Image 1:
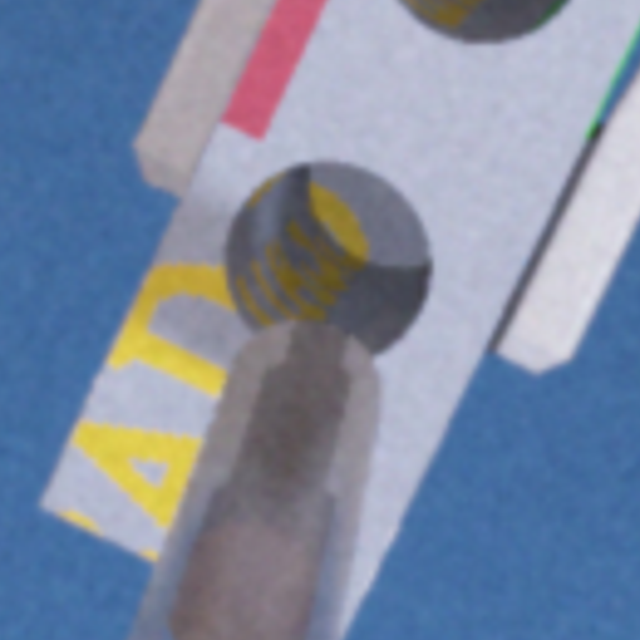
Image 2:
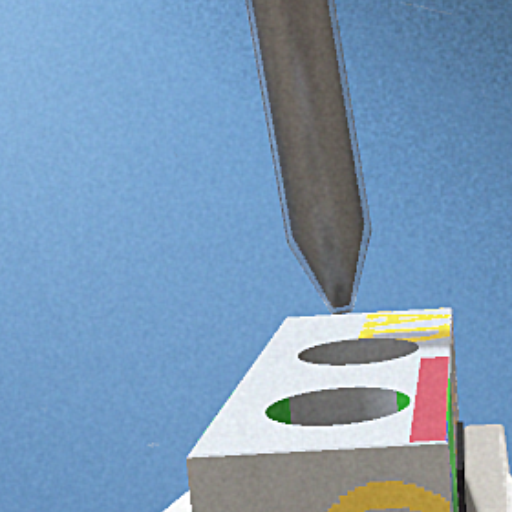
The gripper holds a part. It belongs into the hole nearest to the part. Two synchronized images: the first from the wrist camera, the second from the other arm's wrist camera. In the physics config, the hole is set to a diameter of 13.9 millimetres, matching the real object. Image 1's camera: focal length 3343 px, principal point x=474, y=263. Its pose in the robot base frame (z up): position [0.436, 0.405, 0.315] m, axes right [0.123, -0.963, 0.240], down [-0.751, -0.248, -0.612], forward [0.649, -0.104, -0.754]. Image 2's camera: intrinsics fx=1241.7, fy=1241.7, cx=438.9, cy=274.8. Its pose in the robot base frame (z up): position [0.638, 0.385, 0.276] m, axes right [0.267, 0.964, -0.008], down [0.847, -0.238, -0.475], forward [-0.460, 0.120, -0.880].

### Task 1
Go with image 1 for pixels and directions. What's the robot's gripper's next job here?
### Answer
Tilt the part's back end 4 degrees to the left and 4 degrees toward the top of the picture, pivoting on its leading end. Shift the part 5.6 mm toward the top of the picture. Then slide it straight in.
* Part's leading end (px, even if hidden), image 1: x=314, y=359
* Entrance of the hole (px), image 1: x=327, y=264
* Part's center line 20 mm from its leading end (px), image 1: x=289, y=449
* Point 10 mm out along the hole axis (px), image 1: x=305, y=292
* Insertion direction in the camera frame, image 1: [0.10, -0.18, 0.98]
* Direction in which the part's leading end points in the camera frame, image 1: [0.03, -0.24, 0.97]
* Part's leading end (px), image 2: x=342, y=312
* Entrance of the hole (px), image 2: x=358, y=351
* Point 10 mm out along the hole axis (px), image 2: x=351, y=264
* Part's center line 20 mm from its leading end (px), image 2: x=314, y=144
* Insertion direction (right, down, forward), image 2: [0.06, 0.99, 0.16]
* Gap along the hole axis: 3.6 mm
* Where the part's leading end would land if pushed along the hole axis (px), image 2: x=344, y=342
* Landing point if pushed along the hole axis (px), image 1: x=322, y=348
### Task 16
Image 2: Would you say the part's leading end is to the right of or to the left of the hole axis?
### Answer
Left
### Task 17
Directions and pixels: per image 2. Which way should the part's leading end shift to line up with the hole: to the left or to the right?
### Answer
Right
